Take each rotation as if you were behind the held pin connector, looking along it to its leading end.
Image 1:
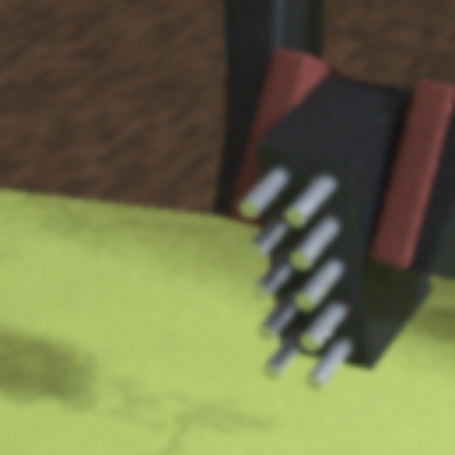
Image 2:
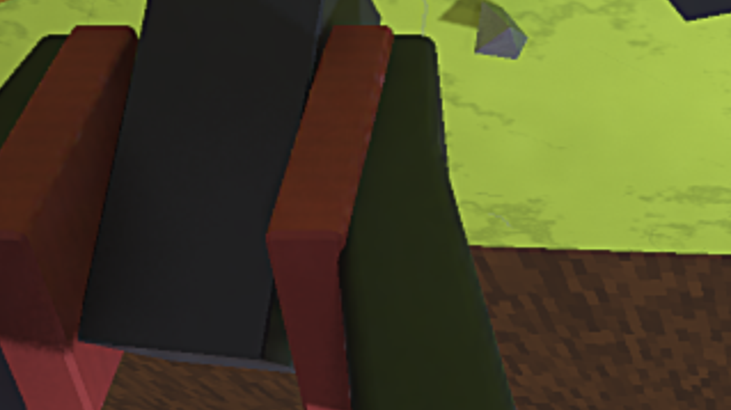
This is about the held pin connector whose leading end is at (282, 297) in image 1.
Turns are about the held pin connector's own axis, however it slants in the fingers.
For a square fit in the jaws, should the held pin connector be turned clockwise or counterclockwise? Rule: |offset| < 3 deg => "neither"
Counterclockwise

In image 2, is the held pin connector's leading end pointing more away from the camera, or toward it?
Away
